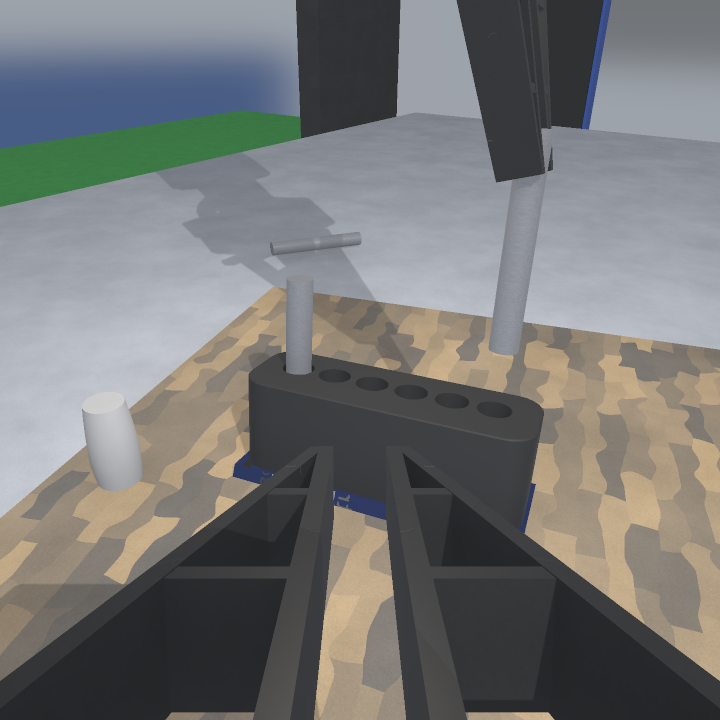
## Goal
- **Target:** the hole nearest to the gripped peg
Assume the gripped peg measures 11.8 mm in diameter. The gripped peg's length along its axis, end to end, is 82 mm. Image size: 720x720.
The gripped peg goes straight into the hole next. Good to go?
Yes. It's lined up and straight, so guide it straight in.
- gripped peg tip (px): [503, 349]
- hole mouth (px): [494, 409]
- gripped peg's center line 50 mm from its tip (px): [522, 222]
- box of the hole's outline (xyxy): [476, 401, 512, 418]
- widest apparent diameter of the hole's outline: 36 px
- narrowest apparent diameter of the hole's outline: 16 px
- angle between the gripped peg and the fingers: 15.4°
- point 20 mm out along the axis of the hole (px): [501, 365]
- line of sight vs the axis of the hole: 64.0°
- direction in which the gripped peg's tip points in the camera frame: [-0.05, 0.92, 0.39]
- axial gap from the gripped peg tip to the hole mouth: 26.9 mm
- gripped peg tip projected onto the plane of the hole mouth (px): [494, 410]
